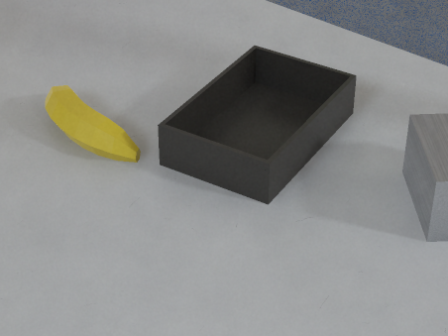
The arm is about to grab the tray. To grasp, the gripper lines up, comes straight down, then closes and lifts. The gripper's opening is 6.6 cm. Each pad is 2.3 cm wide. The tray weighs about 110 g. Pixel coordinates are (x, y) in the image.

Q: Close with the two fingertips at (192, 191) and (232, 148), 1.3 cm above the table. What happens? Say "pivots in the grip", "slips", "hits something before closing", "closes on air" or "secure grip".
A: secure grip
